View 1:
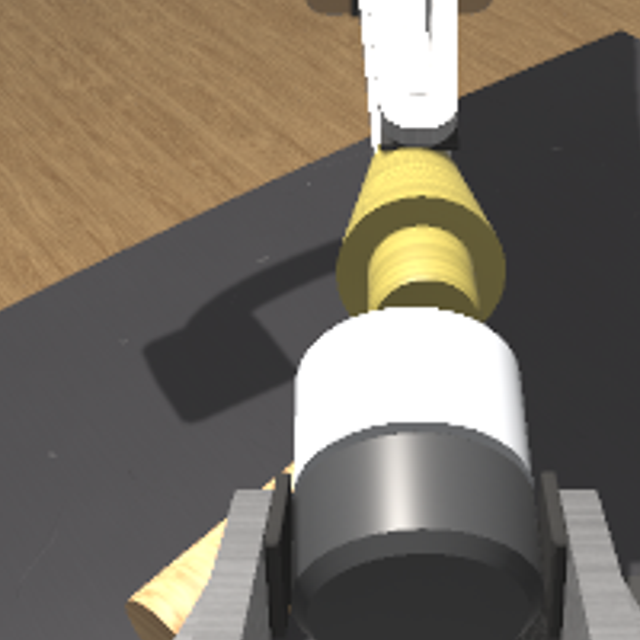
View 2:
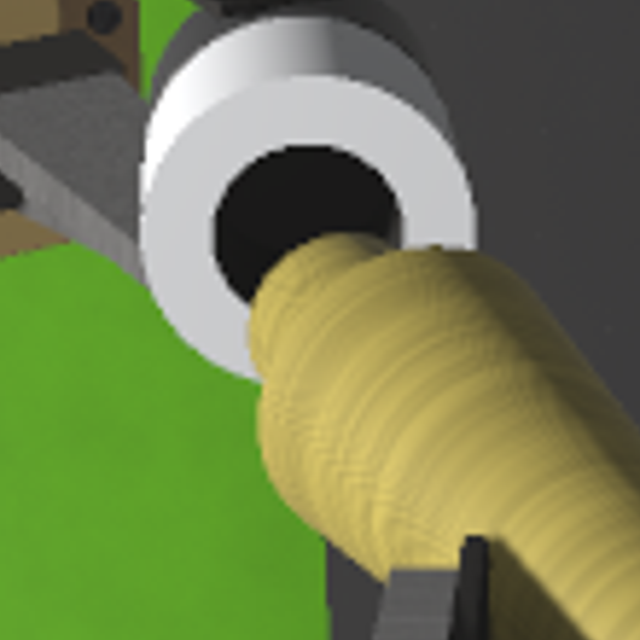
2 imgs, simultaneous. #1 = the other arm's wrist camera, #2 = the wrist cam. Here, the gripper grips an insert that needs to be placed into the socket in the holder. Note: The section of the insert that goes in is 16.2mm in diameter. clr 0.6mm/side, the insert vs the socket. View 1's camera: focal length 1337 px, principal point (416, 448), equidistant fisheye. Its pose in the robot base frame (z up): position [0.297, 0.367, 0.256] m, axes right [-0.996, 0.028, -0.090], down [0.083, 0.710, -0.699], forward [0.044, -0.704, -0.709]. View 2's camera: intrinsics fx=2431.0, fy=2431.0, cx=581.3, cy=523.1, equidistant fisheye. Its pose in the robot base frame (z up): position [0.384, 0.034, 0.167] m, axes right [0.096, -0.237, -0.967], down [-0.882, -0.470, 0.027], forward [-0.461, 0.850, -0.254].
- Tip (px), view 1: (426, 328)
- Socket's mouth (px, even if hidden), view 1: (408, 387)
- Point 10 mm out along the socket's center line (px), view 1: (405, 333)
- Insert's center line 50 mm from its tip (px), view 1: (413, 195)
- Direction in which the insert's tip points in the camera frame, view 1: [0.04, 0.54, -0.84]
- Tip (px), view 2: (333, 319)
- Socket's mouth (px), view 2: (308, 235)
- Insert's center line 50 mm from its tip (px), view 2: (592, 581)
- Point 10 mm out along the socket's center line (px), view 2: (313, 277)
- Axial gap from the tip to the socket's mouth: 13 mm
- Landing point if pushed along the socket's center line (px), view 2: (326, 264)
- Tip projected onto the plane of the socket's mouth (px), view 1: (429, 394)
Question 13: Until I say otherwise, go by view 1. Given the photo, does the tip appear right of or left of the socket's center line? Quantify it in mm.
Right, 3 mm
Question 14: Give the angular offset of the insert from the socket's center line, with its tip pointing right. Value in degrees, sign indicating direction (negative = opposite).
1
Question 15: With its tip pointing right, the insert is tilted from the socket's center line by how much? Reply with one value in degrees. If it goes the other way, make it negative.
1
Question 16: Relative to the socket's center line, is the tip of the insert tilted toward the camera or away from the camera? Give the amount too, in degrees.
Toward, 18°
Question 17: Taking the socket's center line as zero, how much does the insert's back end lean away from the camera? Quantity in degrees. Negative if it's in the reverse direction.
18
